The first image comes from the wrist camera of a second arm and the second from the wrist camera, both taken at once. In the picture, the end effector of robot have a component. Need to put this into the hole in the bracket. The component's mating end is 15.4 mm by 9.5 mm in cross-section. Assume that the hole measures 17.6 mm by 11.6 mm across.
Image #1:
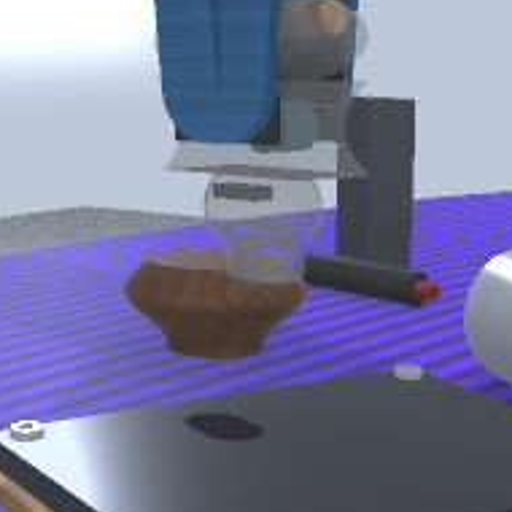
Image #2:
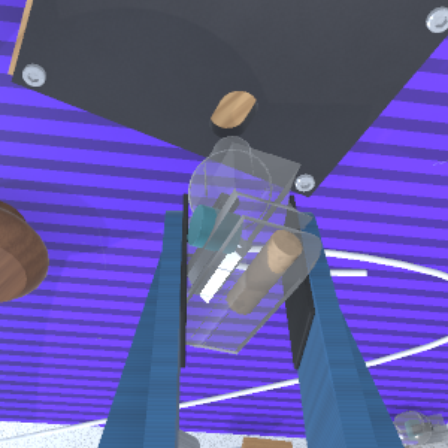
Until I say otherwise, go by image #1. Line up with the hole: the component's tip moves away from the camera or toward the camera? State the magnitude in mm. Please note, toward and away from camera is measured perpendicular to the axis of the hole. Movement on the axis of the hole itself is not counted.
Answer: Away, 0.1 mm
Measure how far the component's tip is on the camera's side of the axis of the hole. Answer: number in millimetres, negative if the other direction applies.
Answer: 0.1
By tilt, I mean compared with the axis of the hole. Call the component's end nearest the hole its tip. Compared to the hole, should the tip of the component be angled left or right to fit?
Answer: Left.
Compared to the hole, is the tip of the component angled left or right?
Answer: Right.
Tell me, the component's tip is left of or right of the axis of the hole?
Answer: Right
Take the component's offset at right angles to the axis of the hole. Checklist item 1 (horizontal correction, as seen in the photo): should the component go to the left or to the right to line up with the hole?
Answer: Left
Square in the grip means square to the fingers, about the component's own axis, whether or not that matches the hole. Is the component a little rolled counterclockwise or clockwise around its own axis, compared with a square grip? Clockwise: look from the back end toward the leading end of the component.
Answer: Clockwise
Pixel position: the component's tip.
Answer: (264, 276)
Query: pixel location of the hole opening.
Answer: (224, 426)
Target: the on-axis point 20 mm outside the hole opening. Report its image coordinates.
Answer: (226, 319)
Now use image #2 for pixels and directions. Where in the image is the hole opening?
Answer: (233, 115)
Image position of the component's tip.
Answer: (226, 158)
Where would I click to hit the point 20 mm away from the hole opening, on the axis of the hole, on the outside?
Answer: (236, 157)
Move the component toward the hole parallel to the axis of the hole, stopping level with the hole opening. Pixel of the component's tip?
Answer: (223, 98)
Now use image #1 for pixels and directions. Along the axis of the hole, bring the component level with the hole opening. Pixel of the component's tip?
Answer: (260, 427)
